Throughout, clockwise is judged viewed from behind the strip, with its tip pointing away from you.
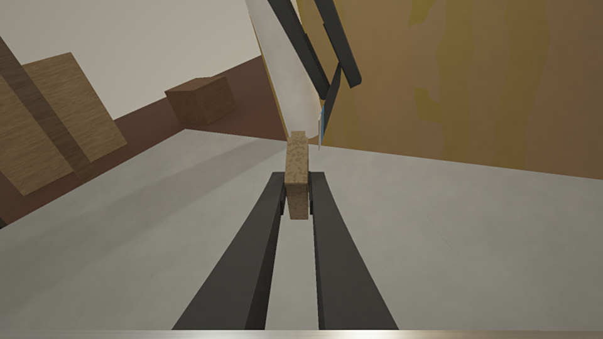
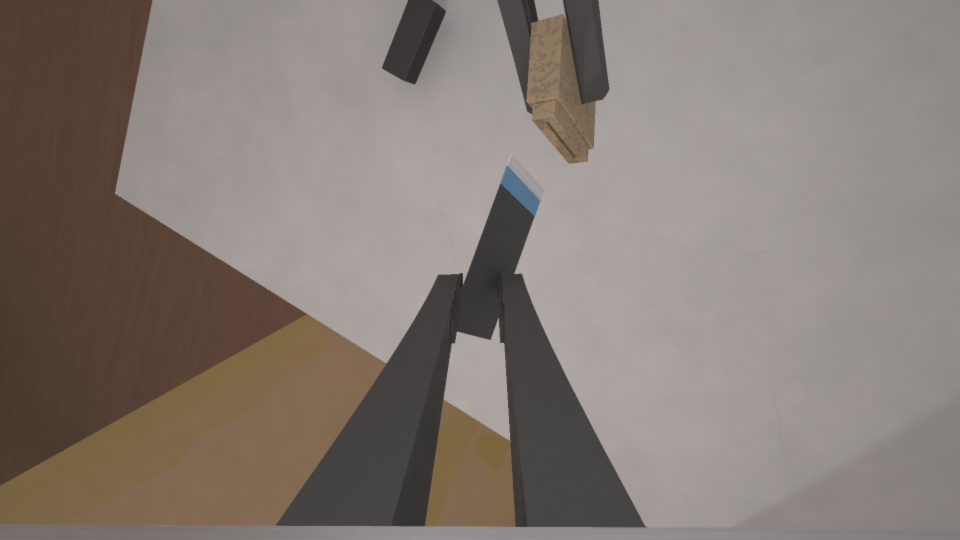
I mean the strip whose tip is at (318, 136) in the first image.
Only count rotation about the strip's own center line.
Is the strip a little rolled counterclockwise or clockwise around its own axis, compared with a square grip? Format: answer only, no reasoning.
counterclockwise
